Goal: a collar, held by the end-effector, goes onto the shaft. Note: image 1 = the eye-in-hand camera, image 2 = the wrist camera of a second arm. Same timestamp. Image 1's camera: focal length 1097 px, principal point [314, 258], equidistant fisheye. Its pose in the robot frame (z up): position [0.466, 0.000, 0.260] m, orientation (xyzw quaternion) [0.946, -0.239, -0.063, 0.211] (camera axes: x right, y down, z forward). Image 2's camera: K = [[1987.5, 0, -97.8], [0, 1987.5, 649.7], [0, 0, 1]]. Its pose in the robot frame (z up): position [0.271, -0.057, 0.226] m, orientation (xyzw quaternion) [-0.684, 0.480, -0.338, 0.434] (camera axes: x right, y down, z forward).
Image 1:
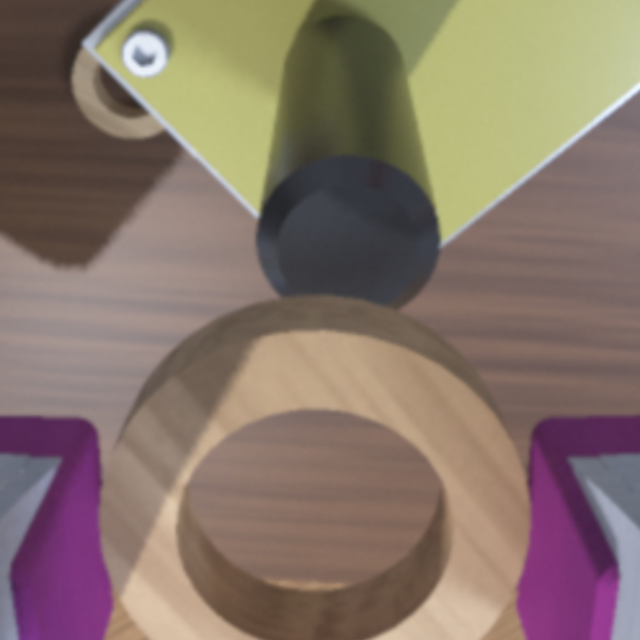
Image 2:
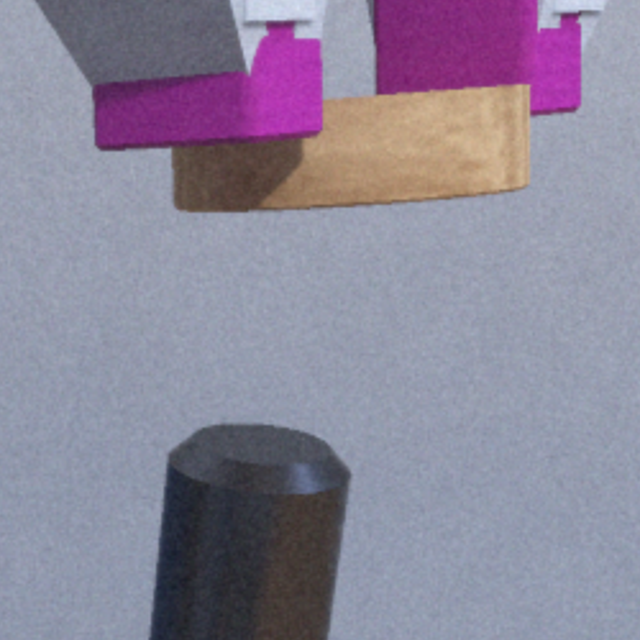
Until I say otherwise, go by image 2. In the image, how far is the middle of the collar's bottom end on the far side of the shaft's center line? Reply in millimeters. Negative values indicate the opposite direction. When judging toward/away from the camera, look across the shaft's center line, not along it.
-6.4
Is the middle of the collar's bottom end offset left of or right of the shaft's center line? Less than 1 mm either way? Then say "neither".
Right
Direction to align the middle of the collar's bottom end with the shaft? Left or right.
Left
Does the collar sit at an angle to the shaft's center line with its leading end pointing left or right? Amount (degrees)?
8 deg right
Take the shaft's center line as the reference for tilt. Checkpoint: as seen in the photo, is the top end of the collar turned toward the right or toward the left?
left
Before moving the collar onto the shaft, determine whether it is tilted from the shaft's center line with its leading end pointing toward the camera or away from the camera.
Toward
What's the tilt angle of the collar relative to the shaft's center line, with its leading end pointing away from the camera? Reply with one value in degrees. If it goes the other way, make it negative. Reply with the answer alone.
-7
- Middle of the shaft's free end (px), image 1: [348, 251]
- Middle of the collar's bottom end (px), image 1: [314, 483]
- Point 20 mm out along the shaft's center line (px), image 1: [351, 369]
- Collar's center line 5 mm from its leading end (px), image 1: [314, 515]
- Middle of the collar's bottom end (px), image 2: [348, 198]
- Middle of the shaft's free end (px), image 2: [261, 443]
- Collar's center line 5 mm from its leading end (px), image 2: [347, 136]
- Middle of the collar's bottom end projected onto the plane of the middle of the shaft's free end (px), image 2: [312, 469]
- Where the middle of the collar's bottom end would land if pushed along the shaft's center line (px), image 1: [319, 326]
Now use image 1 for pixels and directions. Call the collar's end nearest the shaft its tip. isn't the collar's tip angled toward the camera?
no
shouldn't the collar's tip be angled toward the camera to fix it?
yes
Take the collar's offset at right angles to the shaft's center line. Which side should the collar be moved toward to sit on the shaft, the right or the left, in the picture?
right
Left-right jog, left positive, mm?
-2.6 mm
